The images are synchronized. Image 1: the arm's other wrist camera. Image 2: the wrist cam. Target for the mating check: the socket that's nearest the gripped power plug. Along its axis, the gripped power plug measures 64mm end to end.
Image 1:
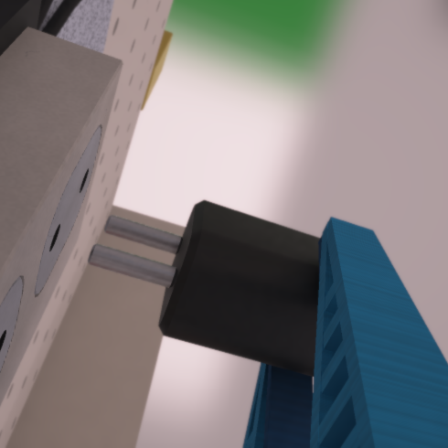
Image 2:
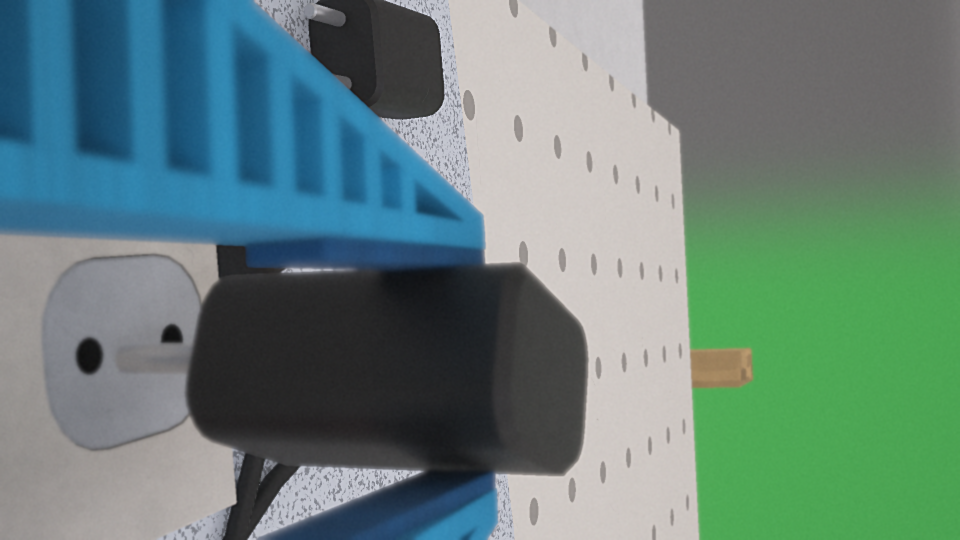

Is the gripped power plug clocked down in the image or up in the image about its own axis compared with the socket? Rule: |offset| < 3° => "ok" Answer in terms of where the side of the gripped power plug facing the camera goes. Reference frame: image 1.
up
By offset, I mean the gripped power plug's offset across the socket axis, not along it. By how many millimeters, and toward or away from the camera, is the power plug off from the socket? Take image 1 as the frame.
2 mm away from the camera.
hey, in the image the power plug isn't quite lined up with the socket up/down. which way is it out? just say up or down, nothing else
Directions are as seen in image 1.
down
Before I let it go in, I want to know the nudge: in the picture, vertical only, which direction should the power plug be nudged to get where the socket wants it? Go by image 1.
Up
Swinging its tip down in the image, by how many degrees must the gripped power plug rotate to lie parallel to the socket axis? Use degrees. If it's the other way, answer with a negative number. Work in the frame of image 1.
1
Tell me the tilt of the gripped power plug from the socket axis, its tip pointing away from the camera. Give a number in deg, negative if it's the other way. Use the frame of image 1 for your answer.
-1
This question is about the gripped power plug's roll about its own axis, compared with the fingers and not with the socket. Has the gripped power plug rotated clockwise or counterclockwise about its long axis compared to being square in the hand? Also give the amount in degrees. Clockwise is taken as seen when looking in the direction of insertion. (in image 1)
19° clockwise
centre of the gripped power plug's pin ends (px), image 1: (99, 237)
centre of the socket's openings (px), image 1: (70, 207)
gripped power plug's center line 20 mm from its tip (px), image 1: (191, 265)
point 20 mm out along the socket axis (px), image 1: (165, 236)
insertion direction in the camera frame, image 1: [-0.92, -0.31, -0.23]
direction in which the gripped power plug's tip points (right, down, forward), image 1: [-0.92, -0.32, -0.24]
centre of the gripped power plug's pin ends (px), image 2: (164, 374)
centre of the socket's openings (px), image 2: (133, 347)
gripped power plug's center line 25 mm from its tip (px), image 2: (301, 374)
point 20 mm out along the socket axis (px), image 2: (237, 344)
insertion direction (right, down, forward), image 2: [-0.92, 0.05, 0.38]
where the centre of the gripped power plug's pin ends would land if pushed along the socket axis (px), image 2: (128, 375)
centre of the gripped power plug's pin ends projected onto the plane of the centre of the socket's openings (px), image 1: (64, 227)
